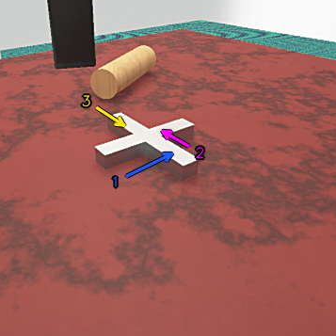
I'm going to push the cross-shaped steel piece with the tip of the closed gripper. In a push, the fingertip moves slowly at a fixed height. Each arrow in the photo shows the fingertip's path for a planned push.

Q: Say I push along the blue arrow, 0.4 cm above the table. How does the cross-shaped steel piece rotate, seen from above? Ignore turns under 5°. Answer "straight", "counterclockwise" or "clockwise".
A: counterclockwise

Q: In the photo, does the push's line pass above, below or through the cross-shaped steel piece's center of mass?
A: Below it

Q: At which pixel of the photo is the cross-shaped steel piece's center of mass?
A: (146, 141)

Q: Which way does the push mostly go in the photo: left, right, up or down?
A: right
